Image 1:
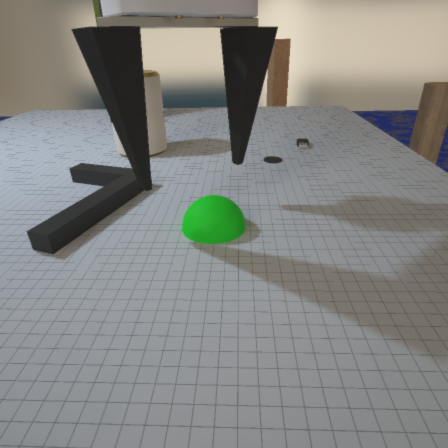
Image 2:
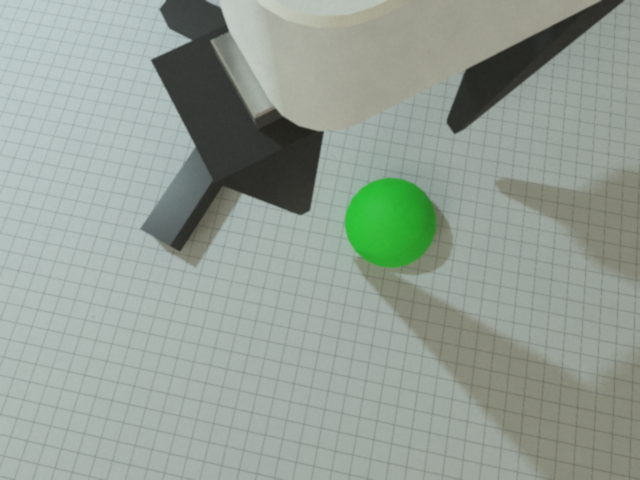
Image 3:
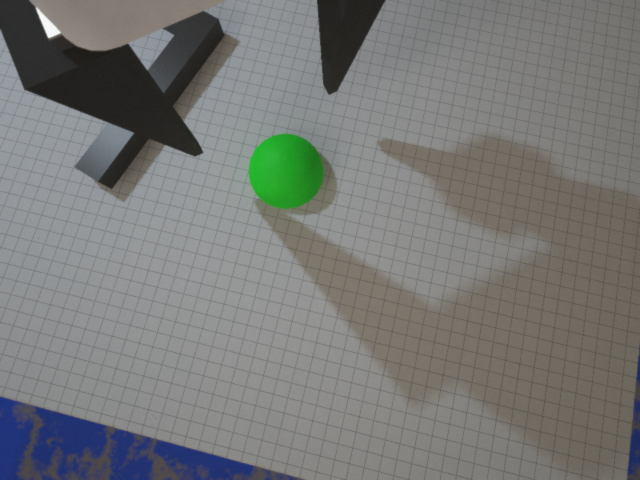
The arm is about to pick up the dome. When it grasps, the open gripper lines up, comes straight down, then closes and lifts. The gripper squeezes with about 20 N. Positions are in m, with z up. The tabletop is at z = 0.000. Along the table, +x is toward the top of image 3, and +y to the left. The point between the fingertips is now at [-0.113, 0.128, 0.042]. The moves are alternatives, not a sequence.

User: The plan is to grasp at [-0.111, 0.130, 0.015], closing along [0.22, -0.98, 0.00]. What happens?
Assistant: A finger catches its edge, and pushes it aside.

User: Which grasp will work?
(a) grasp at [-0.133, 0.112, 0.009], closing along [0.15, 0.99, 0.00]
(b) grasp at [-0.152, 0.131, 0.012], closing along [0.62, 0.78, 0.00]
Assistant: (a)

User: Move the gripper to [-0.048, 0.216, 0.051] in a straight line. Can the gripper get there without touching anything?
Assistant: Yes
